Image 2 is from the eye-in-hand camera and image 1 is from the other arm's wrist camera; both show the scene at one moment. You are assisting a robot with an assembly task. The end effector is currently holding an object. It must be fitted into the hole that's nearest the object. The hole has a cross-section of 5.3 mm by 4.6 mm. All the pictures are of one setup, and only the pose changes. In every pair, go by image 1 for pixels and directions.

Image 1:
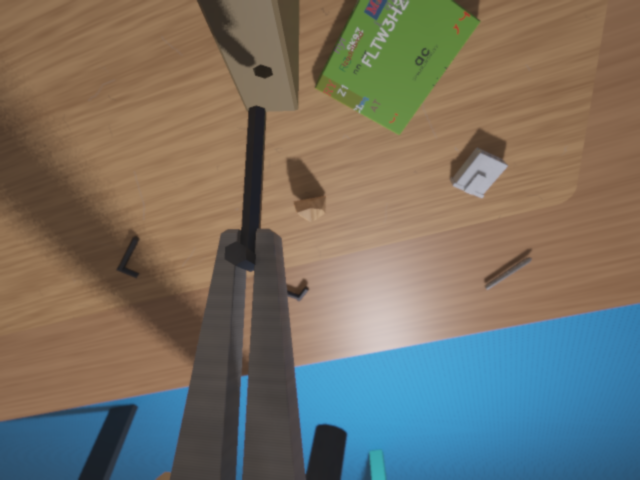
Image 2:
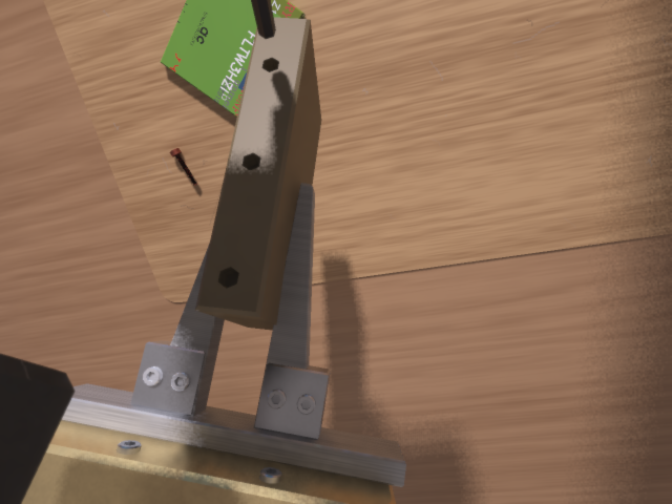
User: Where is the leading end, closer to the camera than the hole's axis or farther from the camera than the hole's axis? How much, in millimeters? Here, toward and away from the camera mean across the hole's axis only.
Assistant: Farther, 1 mm
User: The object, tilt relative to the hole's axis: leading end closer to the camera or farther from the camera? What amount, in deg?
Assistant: Closer, 2°
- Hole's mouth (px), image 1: [263, 71]
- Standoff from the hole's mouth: 10 mm

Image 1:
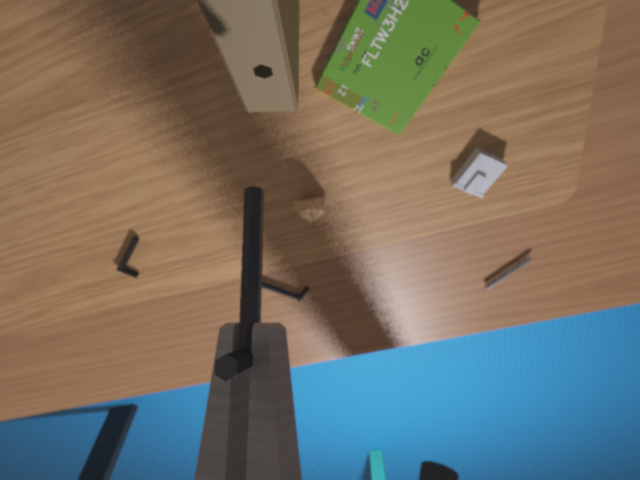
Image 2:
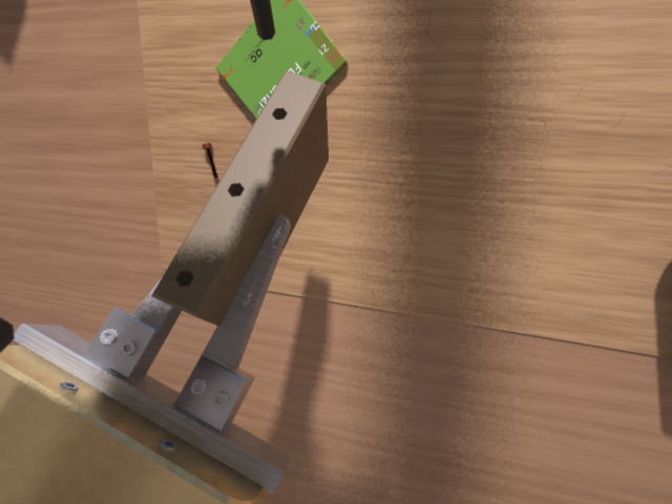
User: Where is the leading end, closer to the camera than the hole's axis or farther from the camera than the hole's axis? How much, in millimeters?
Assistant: Farther, 1 mm
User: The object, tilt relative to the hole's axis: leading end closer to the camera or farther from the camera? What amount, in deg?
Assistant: Closer, 1°
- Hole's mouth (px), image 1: [263, 71]
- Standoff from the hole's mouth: 30 mm
